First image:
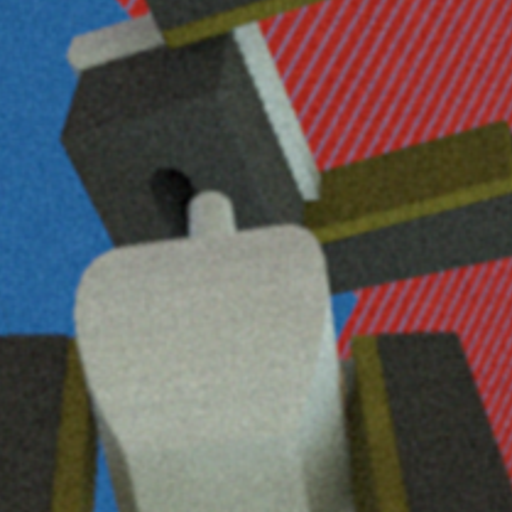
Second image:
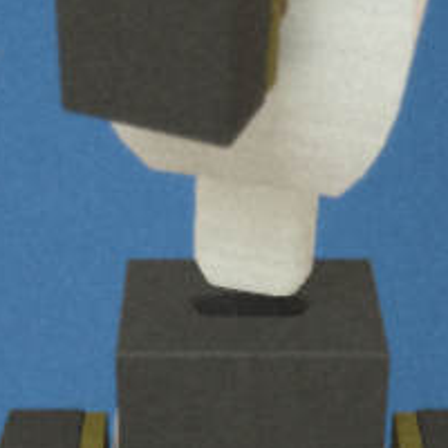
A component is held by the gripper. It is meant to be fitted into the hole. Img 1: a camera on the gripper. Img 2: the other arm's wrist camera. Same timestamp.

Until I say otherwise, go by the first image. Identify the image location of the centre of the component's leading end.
(214, 226)
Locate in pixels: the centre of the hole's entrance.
(180, 210)
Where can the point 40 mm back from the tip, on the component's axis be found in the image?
(222, 459)
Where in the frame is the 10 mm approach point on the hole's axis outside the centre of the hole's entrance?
(171, 262)
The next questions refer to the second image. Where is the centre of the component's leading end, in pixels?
(251, 280)
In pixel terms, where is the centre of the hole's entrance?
(250, 302)
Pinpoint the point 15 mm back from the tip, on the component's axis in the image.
(259, 144)
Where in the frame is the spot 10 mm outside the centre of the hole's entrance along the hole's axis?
(252, 213)
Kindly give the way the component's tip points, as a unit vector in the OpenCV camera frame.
[-0.03, 0.81, 0.59]
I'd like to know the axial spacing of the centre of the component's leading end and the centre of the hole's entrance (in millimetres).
5 mm
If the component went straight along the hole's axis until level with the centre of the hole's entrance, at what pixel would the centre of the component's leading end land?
(251, 326)
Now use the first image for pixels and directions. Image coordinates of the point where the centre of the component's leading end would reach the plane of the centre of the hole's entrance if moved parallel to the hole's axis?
(218, 200)
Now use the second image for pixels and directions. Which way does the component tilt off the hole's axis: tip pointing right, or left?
left
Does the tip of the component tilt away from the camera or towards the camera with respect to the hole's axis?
away
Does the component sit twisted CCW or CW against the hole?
It sits twisted 12.8° CW.
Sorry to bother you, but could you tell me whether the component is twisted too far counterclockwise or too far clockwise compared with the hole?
Clockwise
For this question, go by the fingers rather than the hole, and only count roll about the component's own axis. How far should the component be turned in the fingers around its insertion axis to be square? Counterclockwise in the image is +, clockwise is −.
-8.6°
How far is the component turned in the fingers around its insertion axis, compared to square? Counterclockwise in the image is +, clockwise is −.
8.6°
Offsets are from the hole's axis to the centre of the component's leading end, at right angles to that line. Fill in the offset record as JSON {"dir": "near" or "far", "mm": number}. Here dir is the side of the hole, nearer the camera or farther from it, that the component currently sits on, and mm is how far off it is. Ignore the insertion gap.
{"dir": "near", "mm": 5}
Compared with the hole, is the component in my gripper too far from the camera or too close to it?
It's too close to the camera.
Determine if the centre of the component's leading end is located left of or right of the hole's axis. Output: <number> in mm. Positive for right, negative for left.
0
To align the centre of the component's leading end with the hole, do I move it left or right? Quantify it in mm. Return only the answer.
0 mm
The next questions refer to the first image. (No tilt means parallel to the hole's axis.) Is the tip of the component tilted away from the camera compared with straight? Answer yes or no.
yes
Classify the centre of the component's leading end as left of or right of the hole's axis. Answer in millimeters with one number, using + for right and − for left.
4
